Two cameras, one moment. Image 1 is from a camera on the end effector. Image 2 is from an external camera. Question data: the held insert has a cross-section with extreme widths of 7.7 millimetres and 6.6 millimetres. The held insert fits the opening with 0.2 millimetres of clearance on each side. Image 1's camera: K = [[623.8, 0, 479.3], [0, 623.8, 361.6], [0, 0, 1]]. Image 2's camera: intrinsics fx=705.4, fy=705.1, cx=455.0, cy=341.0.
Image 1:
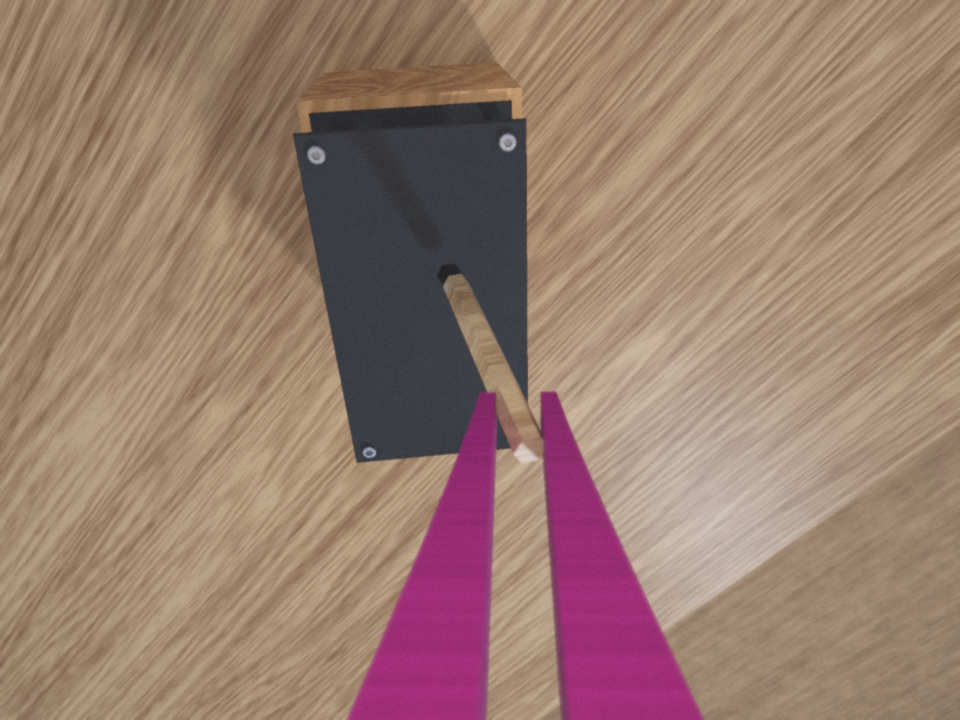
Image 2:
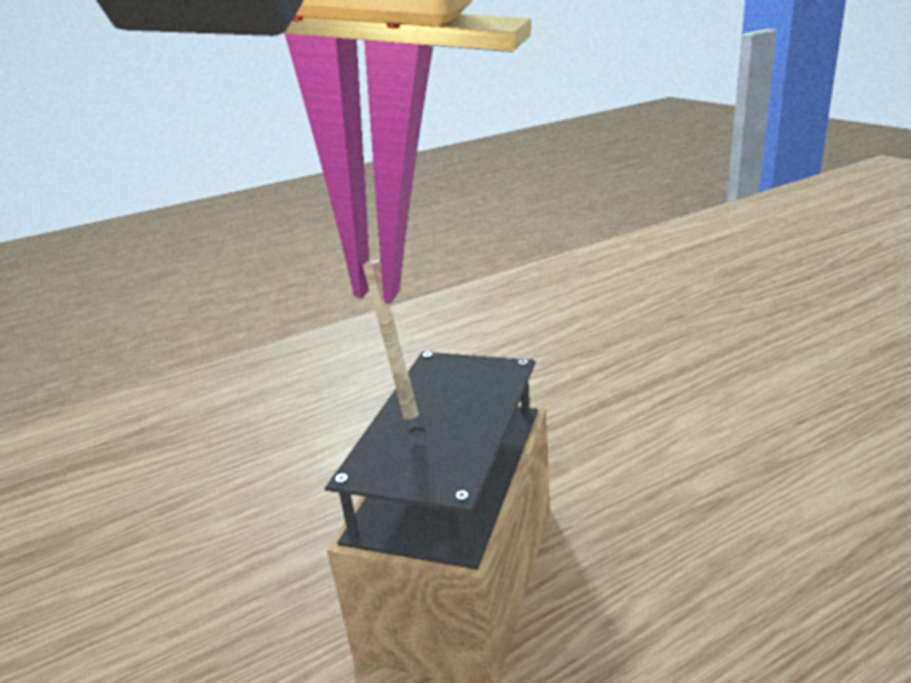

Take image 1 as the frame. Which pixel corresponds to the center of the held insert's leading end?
(455, 284)

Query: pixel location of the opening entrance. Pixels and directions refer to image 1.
(449, 275)

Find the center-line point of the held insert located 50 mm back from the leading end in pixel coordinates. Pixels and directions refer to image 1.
(503, 388)

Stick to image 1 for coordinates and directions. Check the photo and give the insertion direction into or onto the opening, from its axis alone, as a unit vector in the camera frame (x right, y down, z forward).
[-0.09, -0.52, 0.85]

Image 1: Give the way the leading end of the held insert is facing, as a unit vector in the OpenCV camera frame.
[-0.25, -0.58, 0.77]

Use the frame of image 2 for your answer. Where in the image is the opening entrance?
(416, 431)

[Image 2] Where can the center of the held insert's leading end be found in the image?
(410, 415)

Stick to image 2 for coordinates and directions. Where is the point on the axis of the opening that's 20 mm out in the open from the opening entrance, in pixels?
(411, 393)

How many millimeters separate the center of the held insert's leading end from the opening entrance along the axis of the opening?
9 mm

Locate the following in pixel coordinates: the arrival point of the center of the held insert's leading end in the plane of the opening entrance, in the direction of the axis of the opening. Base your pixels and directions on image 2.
(413, 431)

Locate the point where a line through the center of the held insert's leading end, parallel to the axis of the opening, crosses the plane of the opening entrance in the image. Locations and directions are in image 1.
(454, 272)

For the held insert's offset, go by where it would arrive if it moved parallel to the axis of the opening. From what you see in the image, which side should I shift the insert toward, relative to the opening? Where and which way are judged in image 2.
The right

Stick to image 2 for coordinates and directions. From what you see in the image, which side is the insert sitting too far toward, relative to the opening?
The left

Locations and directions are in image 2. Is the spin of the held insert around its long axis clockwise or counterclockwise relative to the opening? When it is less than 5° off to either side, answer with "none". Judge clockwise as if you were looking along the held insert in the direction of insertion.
none

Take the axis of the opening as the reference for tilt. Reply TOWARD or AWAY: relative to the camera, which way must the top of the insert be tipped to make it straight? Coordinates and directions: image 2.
TOWARD

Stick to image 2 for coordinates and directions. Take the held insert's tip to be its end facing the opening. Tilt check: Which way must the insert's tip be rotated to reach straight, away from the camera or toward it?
The tip must be rotated 9° away from the camera.

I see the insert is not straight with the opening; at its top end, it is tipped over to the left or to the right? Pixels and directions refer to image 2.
It is tipped to the left.

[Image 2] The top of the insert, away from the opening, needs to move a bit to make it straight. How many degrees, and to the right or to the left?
6° to the right
